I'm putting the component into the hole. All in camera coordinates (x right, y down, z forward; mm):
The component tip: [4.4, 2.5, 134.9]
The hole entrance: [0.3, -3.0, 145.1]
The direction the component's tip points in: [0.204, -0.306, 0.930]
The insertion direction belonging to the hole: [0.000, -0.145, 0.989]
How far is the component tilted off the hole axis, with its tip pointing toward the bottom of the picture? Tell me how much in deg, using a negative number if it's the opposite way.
-9.7
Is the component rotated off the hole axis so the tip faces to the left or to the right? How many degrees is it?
Right, 11.7 deg
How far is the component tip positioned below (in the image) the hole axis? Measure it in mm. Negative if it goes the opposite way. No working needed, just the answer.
4.0
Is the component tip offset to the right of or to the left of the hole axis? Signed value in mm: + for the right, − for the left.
4.1
